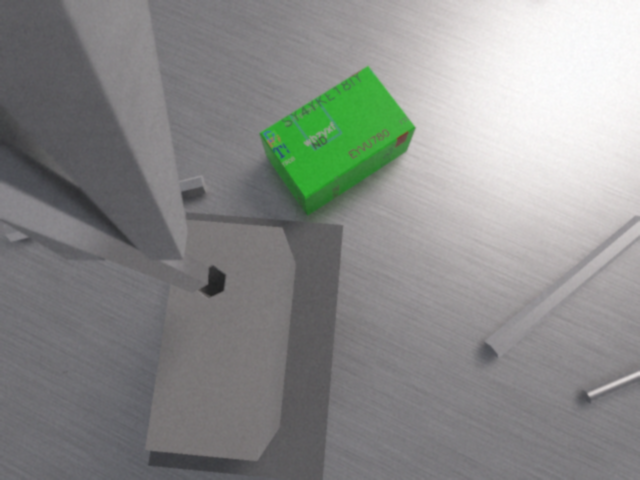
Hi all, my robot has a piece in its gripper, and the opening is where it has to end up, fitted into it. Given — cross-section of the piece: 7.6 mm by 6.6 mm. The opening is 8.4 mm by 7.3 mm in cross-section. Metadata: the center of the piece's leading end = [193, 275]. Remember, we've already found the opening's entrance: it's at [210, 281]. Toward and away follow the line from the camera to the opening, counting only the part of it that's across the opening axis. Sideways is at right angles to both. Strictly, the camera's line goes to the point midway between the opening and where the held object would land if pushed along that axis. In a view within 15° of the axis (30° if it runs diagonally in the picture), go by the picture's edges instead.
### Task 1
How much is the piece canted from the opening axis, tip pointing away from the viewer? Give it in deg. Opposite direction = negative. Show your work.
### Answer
If it were straight, the piece would be seen about 17° from end-on
It's seen about 19° from end-on
Its rear end leans 19 - 17 = 2° away from the viewer, so its tip points toward the viewer
Final answer: -2
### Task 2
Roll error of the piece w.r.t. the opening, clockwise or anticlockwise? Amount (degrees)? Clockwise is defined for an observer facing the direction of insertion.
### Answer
5° anticlockwise
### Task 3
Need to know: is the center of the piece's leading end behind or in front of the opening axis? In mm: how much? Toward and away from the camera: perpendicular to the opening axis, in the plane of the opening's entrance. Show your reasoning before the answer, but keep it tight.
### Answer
Tip at [193, 275], opening at [210, 281]
Gap along the axis ≈ 17.5 mm
Pushed straight in, it lands at [211, 286]
Its miss has a component of 2.9 px toward the viewer
Scale that way ≈ 3.81 px/mm
Offset = 2.9 / 3.81 = 0.8 mm
Final answer: 0.8 mm in front
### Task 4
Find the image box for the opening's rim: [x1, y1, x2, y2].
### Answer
[195, 266, 225, 297]
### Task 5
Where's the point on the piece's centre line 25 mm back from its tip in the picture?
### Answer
[150, 254]
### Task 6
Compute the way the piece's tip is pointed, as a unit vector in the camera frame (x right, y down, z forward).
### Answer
[0.05, 0.22, 0.97]
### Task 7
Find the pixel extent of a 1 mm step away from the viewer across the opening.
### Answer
3.8
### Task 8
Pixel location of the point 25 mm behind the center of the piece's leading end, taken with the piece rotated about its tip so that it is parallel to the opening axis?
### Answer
[156, 254]
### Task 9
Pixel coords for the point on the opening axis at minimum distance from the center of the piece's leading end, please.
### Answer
[192, 271]
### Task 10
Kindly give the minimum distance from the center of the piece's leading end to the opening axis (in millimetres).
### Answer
1.1
